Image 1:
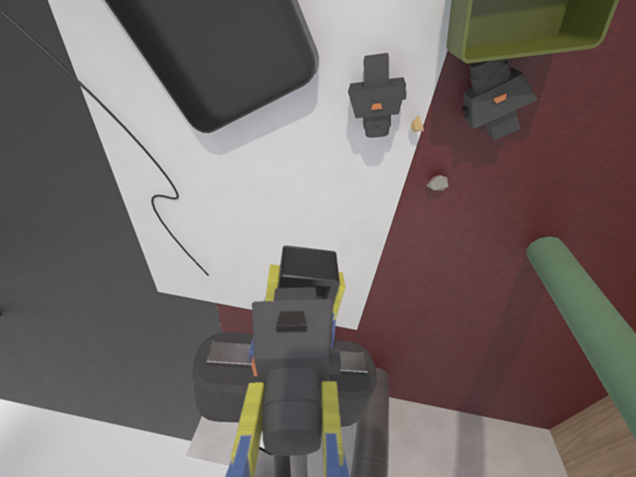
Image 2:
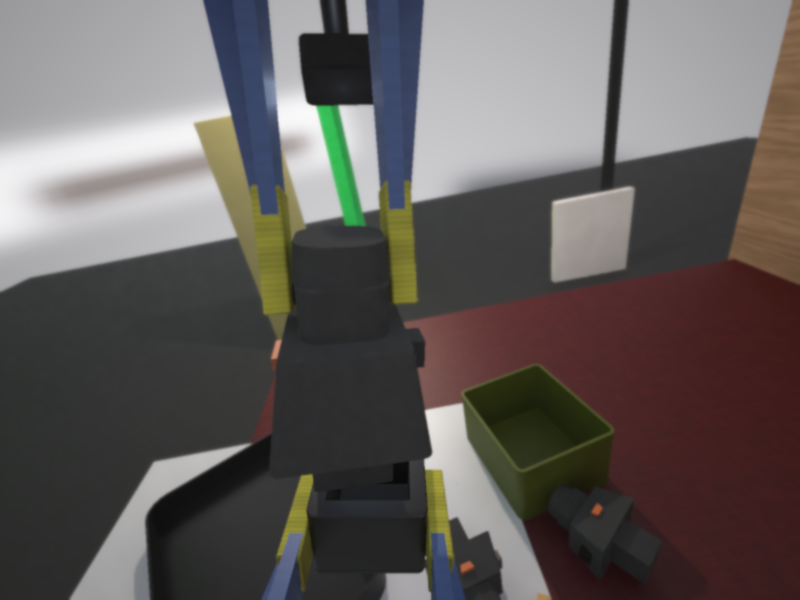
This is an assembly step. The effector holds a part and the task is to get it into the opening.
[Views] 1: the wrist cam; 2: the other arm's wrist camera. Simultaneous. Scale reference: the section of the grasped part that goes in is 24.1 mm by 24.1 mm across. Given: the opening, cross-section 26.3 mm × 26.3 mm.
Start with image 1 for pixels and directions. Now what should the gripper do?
Tilt the part's tail end 2° farther from the camera, pivoting on its leading end. Twist it 10° clockwise, as seen from its tail end. Move the part 6 mm right and 1 mm farther from the camera. Then slide it straight in.
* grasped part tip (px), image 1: (296, 301)
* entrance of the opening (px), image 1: (306, 298)
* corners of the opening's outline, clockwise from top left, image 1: (287, 282), (330, 286), (322, 313), (282, 310)
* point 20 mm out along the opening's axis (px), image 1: (305, 326)
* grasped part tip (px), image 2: (352, 458)
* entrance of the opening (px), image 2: (370, 465)
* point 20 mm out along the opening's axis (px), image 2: (368, 420)
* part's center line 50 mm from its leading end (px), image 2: (344, 326)
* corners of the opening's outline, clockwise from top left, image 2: (338, 436), (408, 436), (410, 500), (325, 500)
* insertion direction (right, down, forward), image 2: [0.00, 0.91, 0.42]
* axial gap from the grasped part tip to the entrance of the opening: 3 mm
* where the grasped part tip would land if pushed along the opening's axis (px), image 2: (352, 464)
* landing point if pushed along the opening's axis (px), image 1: (296, 297)
